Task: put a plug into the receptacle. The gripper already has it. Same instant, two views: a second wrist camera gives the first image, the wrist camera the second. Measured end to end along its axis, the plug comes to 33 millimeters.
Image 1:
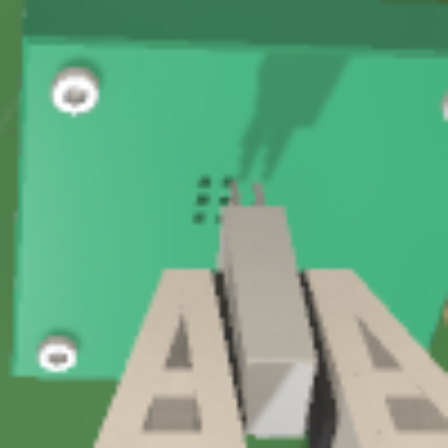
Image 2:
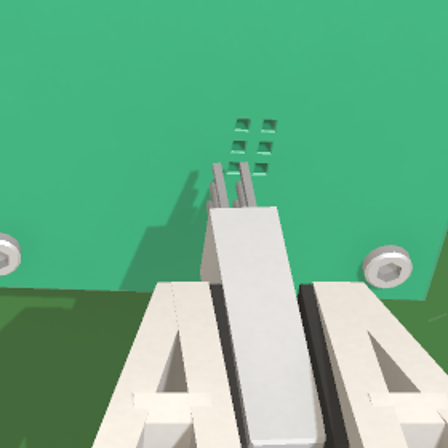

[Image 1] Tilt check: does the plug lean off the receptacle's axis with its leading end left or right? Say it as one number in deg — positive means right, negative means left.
+1
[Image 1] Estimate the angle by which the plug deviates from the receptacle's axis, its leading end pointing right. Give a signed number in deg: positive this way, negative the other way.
+1
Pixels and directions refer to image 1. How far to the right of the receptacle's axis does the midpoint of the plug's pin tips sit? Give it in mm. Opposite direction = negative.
+3.0
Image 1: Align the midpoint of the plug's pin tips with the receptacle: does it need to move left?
yes
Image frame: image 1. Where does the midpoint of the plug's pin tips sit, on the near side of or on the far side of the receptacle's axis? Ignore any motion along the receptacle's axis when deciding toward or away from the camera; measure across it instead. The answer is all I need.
near side
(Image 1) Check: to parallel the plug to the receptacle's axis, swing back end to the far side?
yes
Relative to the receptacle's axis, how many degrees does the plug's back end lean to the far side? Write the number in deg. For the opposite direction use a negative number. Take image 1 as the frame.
-8
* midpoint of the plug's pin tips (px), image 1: (243, 206)
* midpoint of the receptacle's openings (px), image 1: (214, 200)
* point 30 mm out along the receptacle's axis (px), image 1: (245, 400)
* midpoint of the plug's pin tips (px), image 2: (226, 184)
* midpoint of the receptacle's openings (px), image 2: (251, 147)
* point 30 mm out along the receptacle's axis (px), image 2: (295, 364)
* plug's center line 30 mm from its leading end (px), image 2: (275, 442)
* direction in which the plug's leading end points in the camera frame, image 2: [-0.04, -0.77, 0.63]
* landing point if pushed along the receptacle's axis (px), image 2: (223, 163)
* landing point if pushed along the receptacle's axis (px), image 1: (239, 186)
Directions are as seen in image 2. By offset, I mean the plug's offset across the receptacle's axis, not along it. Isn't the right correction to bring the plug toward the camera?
Yes
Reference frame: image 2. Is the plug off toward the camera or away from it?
away
